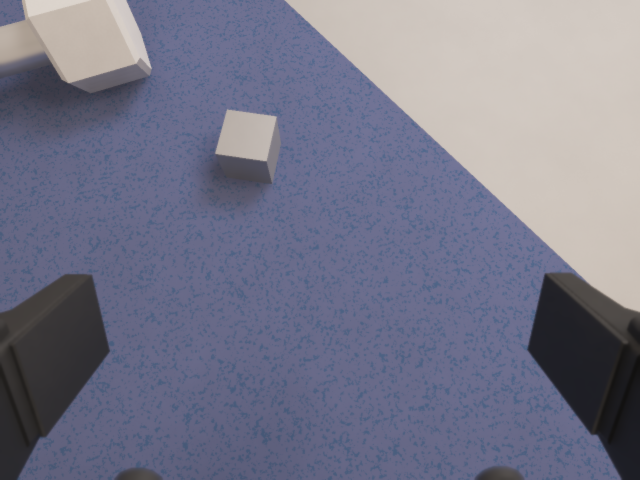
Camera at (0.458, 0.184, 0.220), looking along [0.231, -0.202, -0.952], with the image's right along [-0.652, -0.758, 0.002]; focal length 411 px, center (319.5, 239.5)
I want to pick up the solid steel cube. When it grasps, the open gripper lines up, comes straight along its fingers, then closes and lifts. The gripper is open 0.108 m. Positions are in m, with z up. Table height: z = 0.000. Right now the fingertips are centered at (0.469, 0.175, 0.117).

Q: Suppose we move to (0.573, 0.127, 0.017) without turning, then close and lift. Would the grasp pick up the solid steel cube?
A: Yes

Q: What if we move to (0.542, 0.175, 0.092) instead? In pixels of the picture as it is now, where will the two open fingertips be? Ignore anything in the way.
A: (25, 162) and (337, 162)

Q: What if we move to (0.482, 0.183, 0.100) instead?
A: (84, 306) and (453, 305)
